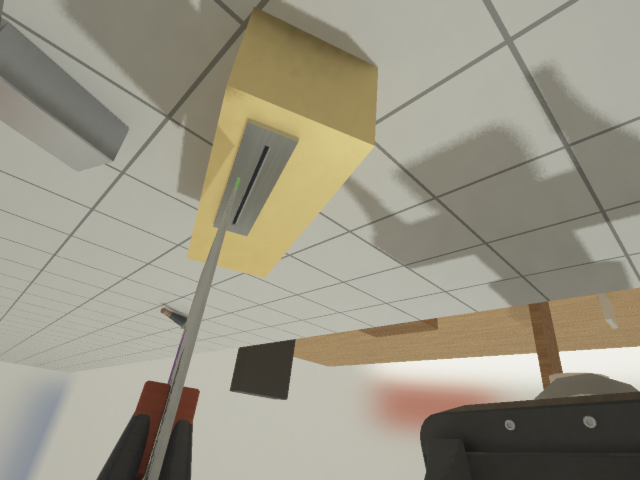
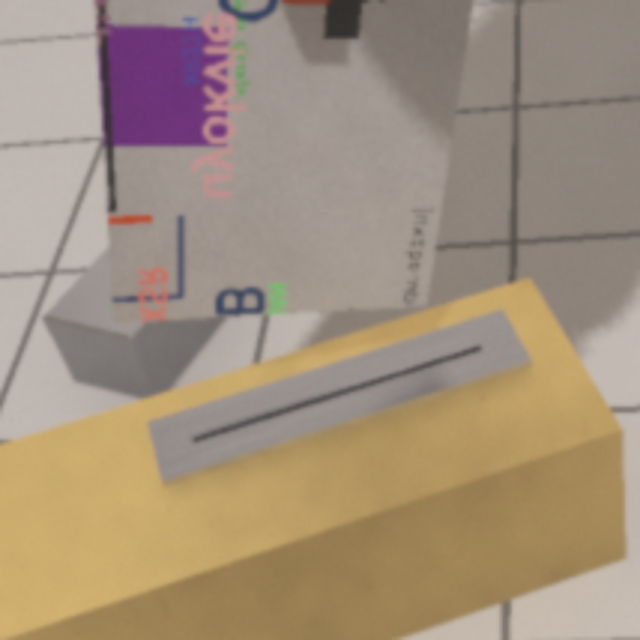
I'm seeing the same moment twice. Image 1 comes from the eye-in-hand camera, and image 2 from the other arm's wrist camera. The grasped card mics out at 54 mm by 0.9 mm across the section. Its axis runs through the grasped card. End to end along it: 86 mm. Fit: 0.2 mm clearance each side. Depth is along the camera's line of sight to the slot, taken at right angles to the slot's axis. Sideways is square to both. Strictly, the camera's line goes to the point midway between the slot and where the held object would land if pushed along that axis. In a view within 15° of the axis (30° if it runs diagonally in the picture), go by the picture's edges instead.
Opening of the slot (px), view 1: (247, 192)
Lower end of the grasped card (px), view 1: (217, 232)
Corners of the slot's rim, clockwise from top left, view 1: (264, 148), (268, 149), (235, 224), (232, 223)
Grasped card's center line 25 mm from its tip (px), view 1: (201, 289)
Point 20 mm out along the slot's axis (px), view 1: (235, 239)
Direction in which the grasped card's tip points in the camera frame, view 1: [0.00, -0.72, 0.70]
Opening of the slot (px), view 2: (339, 391)
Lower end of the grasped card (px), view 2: (276, 313)
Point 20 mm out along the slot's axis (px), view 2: (316, 306)
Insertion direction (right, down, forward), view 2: [0.10, 0.63, 0.77]
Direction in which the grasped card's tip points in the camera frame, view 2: [-0.17, 0.71, 0.68]
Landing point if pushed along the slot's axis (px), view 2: (297, 380)
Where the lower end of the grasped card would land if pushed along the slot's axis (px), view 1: (228, 196)
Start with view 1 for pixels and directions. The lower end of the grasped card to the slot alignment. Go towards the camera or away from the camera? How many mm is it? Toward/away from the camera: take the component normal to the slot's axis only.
Towards, 6.0 mm
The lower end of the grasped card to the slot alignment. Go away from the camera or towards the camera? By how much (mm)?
Towards, 6.0 mm
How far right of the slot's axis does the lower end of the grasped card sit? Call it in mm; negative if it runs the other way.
-6.4
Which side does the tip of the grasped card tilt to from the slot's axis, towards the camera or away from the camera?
Away
